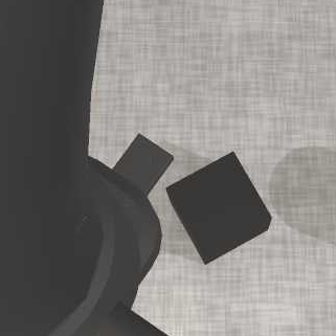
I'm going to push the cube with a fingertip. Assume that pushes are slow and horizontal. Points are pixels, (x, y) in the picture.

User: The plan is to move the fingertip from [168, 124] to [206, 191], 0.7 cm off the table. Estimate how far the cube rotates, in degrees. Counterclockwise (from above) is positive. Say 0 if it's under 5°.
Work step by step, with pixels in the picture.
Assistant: In the picture, it goes mostly down.
The center of mass is at [218, 209]. Projected to the push's height, it's at [219, 214].
The push's line passes through the center of mass.
Pushing down, through the center of mass, slides it with almost no turn.
Answer: 0
